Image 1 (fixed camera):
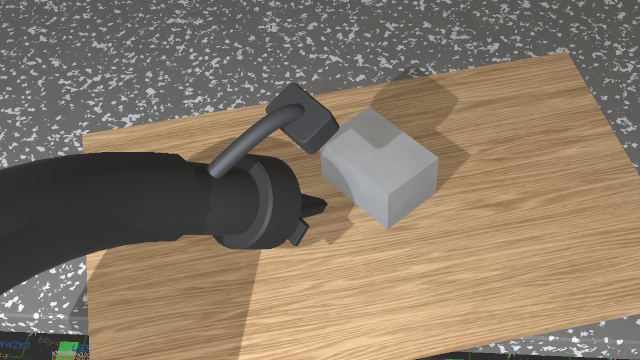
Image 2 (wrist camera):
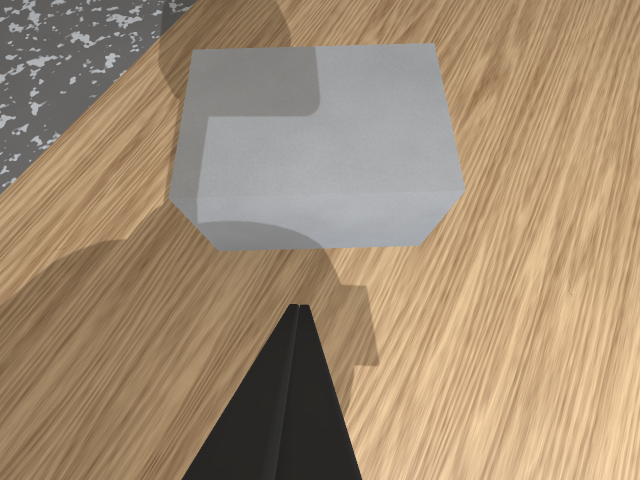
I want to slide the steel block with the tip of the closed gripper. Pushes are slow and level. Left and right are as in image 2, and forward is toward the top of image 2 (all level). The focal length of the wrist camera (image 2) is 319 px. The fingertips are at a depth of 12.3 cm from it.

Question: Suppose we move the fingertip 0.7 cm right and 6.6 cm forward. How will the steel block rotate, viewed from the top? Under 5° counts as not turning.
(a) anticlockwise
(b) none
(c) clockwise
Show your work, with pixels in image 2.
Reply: The push goes from (299, 313) to (318, 167).
In image 2, it goes mostly up.
The center of mass is at (316, 156). Projected to the push's height, it's at (317, 173).
The push's line passes through the center of mass.
Pushing up, through the center of mass, slides it with almost no turn.
Answer: b
